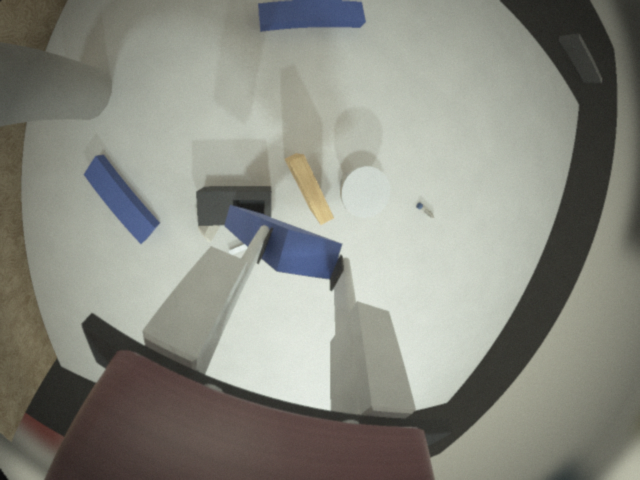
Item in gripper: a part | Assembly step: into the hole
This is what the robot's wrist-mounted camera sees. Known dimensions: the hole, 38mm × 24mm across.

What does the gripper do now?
Tilt the part's back end 20° left and 6° toward the bottom of the picture, pivoting on its leading end. Twist it 18° counterclockwise, as seen from its back end. Shift the part 3 mm right. Then push it straight in.

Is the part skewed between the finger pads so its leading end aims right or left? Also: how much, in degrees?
27° left

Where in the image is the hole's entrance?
[248, 210]

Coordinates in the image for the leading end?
[243, 219]

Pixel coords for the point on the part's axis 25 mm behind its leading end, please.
[250, 223]

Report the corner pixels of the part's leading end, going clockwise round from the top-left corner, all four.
[230, 204], [261, 213], [256, 234], [224, 226]

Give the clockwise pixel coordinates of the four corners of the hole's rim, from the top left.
[232, 200], [264, 200], [264, 219], [233, 219]

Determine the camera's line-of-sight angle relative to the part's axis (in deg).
17

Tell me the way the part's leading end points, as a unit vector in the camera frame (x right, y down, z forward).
[-0.55, -0.20, 0.81]

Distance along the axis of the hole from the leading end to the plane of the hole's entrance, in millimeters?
Unclear when looking along the axis: about 16 to 48 mm. A side view would settle it.

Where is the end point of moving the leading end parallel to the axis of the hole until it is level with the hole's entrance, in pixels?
[246, 210]
